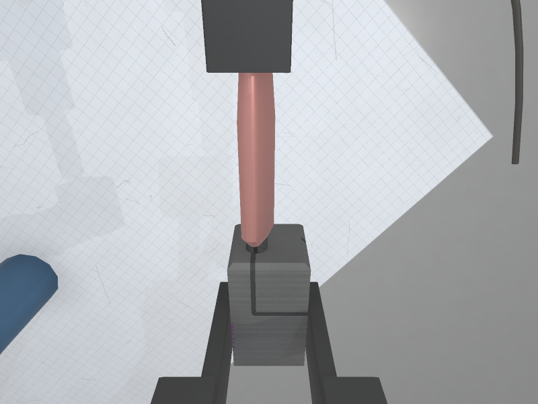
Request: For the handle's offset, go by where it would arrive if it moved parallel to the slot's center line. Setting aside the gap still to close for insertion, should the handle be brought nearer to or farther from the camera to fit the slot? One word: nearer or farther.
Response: farther

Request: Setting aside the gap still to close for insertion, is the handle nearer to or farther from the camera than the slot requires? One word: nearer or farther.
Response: nearer

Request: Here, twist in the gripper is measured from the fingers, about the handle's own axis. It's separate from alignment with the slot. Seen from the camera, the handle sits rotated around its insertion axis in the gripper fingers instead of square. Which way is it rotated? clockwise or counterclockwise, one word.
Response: clockwise

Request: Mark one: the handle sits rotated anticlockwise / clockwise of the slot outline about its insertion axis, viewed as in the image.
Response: clockwise
